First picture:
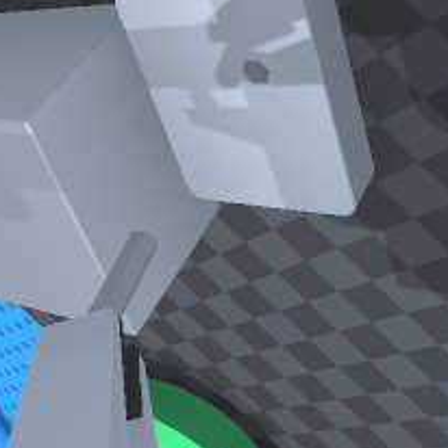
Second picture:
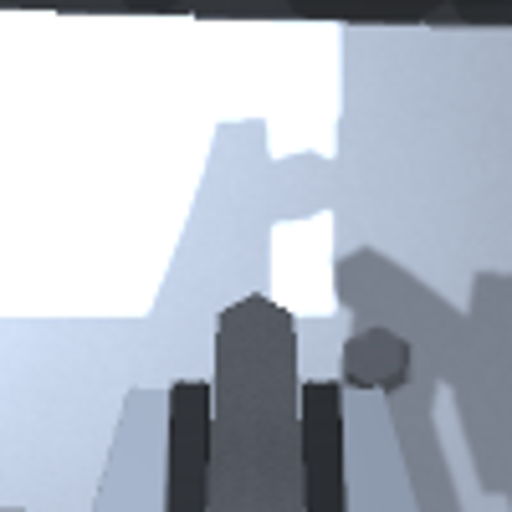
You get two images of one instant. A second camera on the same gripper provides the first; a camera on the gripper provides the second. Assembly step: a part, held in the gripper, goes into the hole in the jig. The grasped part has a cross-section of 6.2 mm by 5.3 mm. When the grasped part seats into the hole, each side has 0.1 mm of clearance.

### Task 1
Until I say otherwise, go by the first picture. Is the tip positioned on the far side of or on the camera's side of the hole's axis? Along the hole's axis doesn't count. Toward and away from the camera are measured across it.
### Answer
Far side
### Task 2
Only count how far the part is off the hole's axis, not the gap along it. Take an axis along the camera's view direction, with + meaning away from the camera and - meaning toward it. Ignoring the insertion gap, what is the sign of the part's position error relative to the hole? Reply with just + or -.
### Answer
+
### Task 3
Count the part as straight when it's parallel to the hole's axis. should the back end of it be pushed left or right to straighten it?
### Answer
left
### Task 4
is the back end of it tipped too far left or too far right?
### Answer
right
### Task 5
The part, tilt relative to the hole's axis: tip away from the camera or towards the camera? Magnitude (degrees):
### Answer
6° away
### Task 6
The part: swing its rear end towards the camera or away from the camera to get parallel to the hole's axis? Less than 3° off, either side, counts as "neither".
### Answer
Away
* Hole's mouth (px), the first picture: (255, 73)
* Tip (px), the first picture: (144, 239)
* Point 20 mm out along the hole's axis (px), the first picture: (214, 129)
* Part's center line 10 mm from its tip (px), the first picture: (124, 277)
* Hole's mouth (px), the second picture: (377, 363)
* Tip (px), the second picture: (256, 333)
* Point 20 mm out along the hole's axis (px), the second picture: (391, 402)
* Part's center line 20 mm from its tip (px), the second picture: (256, 425)
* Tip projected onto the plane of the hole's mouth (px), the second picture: (252, 264)
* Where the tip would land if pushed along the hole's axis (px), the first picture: (234, 113)
